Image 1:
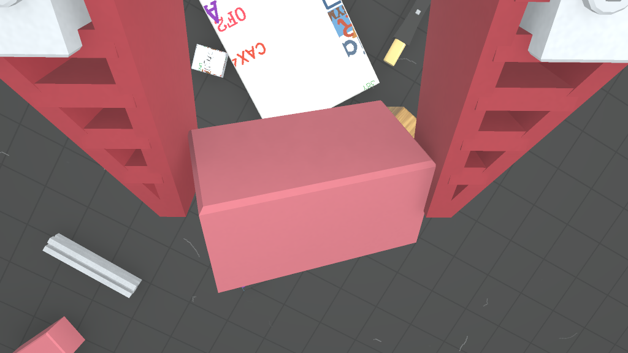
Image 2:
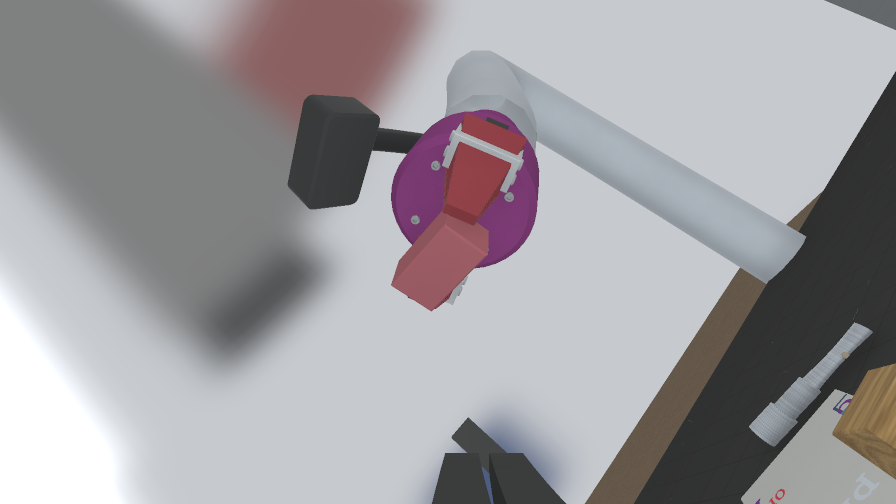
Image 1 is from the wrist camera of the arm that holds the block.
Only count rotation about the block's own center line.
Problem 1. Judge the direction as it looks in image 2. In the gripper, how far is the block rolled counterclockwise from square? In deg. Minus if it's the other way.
-17
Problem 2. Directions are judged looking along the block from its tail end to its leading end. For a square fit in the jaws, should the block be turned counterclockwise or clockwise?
clockwise
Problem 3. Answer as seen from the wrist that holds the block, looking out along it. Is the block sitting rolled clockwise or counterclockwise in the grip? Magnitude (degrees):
counterclockwise, 17°
